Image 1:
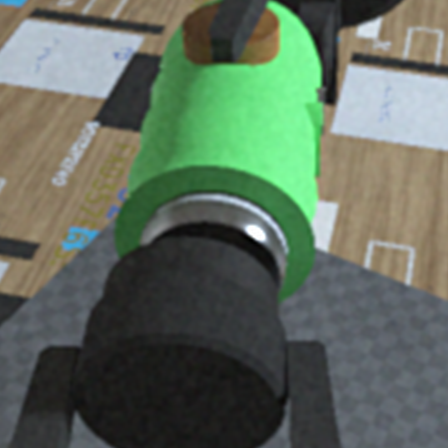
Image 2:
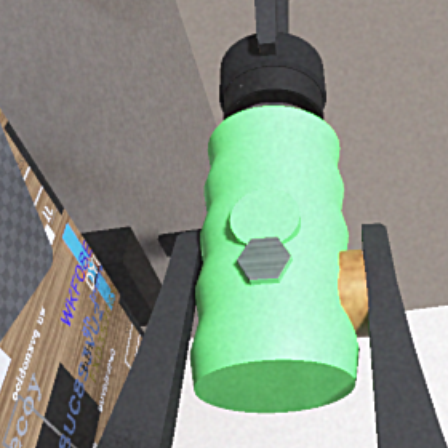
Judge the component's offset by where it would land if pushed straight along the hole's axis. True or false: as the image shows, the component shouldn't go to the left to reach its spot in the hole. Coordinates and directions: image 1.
False
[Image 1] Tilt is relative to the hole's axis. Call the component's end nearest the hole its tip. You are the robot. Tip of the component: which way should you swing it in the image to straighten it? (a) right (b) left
a
